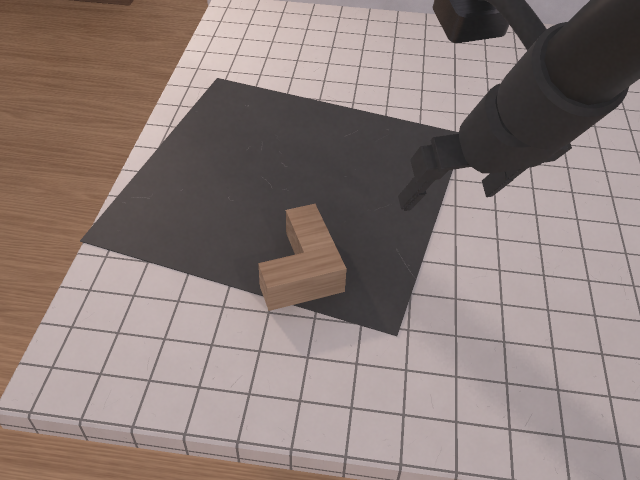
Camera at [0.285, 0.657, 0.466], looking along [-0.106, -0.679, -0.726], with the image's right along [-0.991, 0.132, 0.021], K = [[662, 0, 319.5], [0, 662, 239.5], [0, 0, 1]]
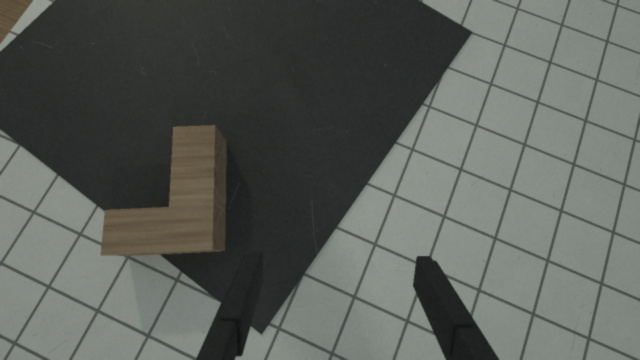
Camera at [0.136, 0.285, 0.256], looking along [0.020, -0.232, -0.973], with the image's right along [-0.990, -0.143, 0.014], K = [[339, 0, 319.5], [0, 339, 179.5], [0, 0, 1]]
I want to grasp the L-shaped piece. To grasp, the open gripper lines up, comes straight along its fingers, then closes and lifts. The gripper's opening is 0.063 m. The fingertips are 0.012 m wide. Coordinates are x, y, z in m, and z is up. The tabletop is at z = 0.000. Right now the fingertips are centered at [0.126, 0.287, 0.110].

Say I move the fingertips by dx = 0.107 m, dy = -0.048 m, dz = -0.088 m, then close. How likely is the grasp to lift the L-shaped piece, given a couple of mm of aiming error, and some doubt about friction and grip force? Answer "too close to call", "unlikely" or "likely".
likely

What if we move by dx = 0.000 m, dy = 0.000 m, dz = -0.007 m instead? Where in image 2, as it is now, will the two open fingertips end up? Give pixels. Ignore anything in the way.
[265, 266] and [409, 270]

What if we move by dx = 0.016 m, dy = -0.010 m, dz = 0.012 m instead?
[222, 236] and [384, 240]

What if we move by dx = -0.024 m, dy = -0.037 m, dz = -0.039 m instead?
[328, 204] and [442, 207]

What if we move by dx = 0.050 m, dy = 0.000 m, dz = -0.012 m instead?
[158, 250] and [297, 254]
